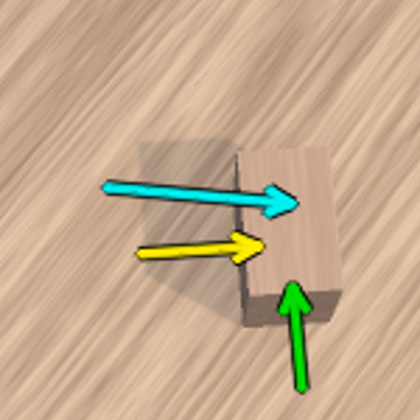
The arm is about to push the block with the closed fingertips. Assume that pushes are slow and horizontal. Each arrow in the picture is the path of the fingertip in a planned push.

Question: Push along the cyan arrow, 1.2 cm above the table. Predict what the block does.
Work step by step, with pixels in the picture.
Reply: The push goes from (107, 187) to (291, 203).
In the picture, it goes mostly right.
The center of mass is at (284, 239). Projected to the push's height, it's at (283, 245).
The push's line passes above the center of mass.
Pushing right, above the center of mass, turns it clockwise.
Answer: It slides, and turns clockwise by about 65° (seen from above).
